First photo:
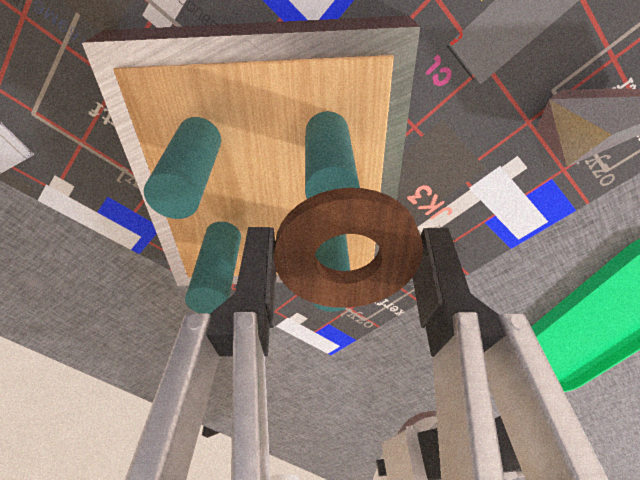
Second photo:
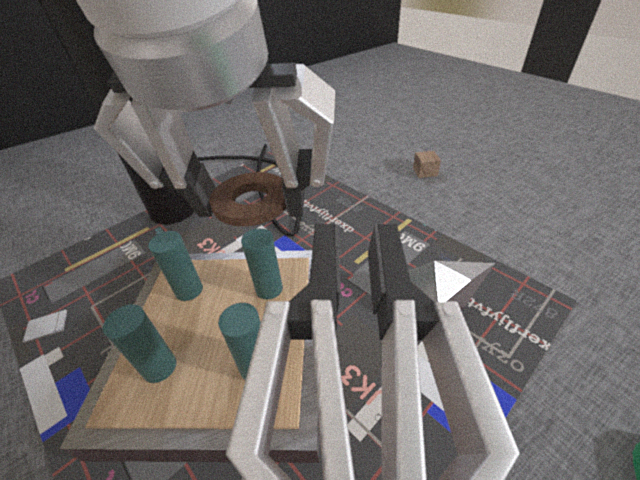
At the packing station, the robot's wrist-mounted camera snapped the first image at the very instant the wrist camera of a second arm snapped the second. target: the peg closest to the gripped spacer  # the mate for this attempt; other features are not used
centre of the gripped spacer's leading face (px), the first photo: (346, 247)
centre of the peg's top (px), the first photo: (332, 191)
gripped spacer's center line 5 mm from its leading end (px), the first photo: (347, 256)
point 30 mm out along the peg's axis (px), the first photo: (336, 234)
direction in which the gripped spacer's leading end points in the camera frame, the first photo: [0.00, -0.66, 0.75]
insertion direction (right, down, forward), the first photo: [0.00, -0.66, 0.75]
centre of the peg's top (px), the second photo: (256, 238)
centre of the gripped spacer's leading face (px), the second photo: (251, 201)
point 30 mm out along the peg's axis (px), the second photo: (249, 206)
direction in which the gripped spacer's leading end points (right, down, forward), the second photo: [0.06, 0.73, 0.68]
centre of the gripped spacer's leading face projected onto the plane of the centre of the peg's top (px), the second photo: (260, 239)
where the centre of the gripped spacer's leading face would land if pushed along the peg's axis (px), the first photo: (339, 194)
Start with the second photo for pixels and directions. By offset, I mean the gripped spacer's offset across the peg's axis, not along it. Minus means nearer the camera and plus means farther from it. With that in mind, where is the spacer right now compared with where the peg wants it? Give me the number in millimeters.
-3 mm
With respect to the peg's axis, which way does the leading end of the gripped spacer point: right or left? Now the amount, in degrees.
0 deg
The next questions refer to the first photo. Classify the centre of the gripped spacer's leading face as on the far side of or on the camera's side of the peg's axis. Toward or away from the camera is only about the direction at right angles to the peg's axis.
far side
